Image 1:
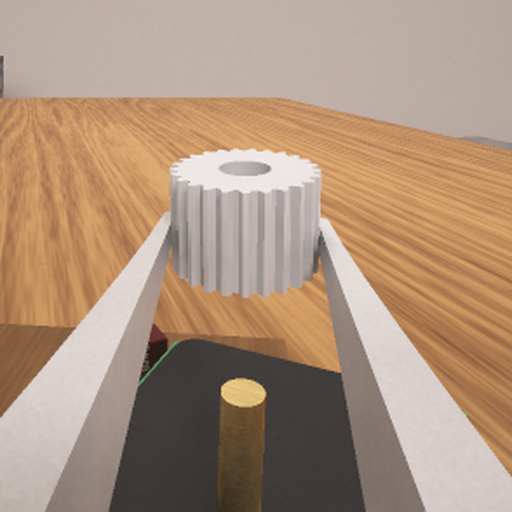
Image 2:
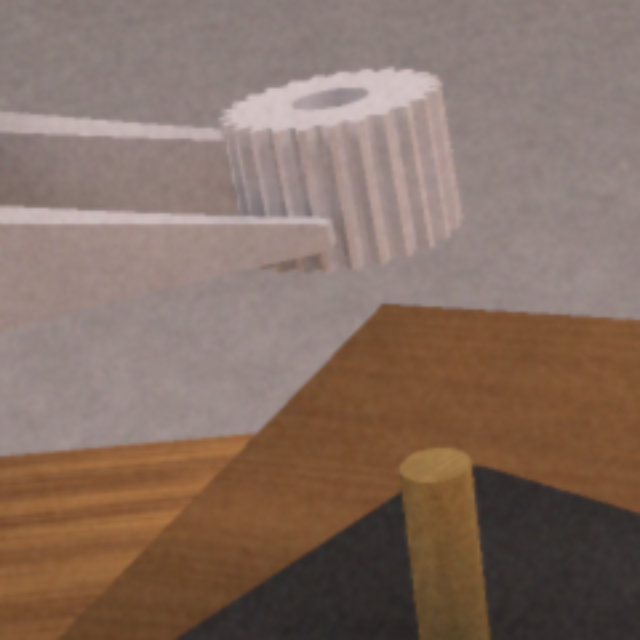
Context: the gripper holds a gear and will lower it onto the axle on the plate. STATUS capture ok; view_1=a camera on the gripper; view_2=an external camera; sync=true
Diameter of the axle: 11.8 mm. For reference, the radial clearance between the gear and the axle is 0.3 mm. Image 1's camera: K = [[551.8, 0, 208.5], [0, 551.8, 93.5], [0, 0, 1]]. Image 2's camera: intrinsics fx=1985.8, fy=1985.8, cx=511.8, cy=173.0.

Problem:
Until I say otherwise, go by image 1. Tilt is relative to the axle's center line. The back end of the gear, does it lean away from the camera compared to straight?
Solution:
No

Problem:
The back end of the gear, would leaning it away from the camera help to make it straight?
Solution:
Yes

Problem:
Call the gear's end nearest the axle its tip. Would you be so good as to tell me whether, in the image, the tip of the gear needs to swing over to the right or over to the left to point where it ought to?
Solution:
It needs to swing 2° over to the left.

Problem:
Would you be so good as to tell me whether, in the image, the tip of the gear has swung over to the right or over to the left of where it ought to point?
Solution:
It has swung 2° over to the right.

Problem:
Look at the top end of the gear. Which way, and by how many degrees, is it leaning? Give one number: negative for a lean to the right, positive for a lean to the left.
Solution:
+2°

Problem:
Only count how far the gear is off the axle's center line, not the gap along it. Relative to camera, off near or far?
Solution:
Near

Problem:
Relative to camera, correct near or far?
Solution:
Far

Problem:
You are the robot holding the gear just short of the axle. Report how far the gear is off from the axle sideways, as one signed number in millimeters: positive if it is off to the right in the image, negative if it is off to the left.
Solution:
-0.8 mm

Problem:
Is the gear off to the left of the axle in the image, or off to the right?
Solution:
It's off to the left.
